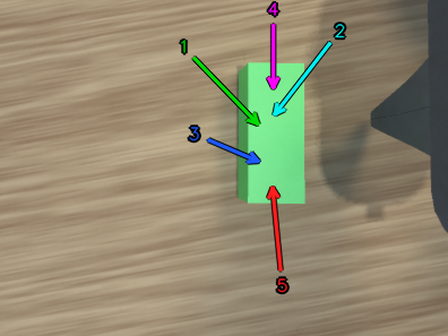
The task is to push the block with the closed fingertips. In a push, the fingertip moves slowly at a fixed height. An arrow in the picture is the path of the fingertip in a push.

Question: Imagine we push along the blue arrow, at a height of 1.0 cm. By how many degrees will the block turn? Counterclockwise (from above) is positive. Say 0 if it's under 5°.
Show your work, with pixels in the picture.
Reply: The push goes from [209, 140] to [258, 161].
In the picture, it goes mostly right.
The center of mass is at [269, 133].
The push's line passes below the center of mass.
Pushing right, below the center of mass, turns it counterclockwise.
Answer: 16
